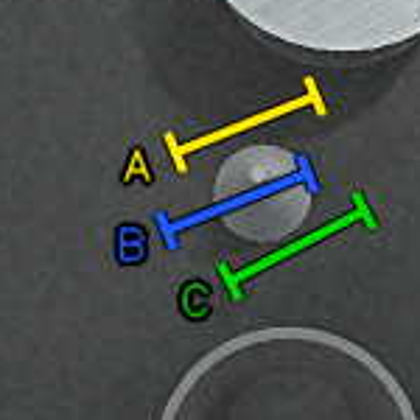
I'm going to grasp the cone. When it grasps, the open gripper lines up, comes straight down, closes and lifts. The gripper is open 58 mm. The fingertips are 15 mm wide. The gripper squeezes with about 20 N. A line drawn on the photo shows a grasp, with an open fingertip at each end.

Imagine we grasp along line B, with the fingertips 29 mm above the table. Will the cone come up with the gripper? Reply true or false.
true
